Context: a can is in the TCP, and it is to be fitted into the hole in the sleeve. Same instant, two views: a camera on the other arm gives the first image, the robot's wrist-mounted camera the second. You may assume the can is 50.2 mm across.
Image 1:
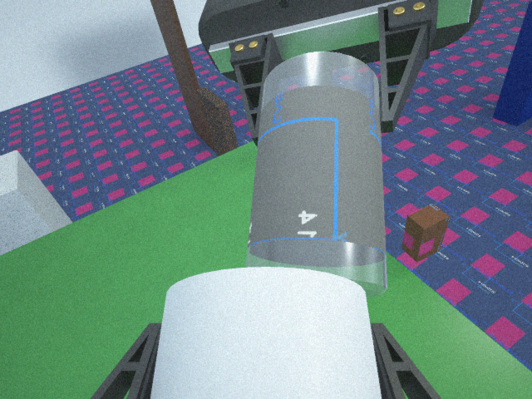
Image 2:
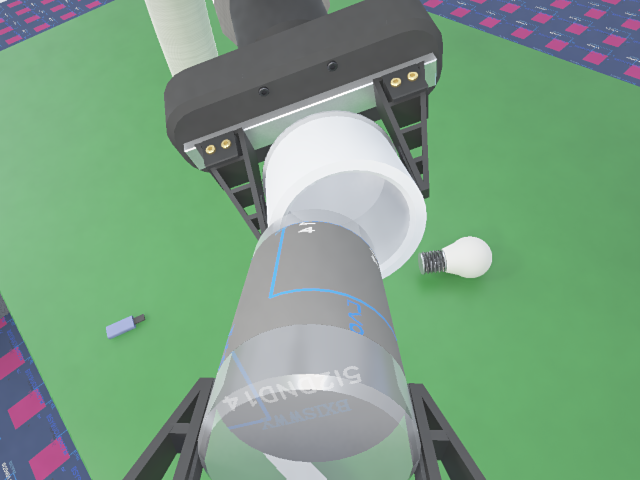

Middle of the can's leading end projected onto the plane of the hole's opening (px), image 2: [313, 255]
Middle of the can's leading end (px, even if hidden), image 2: [315, 263]
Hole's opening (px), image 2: [348, 232]
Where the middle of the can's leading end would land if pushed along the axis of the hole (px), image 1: [314, 306]
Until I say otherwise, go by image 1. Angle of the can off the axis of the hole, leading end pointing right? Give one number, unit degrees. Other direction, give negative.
-5
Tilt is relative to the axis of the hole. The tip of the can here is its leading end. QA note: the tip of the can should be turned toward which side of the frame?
Right
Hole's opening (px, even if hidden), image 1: [266, 301]
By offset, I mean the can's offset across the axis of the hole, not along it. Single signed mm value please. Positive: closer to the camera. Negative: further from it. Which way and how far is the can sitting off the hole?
-7
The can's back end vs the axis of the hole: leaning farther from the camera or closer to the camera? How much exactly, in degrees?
11° closer
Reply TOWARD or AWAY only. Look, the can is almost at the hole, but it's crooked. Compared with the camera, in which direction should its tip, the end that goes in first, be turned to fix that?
TOWARD
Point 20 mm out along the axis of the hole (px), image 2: [358, 263]
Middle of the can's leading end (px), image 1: [313, 291]
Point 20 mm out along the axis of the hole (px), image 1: [266, 246]
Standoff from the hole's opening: 5 mm
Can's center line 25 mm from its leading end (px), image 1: [315, 224]
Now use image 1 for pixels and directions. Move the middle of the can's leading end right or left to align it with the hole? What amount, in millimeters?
17 mm left
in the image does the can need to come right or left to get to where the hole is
left
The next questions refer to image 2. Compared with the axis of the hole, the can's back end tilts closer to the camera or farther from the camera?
Closer
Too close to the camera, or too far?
Too far.
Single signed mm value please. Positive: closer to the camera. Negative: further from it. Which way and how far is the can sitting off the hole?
-7
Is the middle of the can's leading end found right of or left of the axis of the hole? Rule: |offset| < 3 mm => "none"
Left
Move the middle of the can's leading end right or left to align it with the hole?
Right
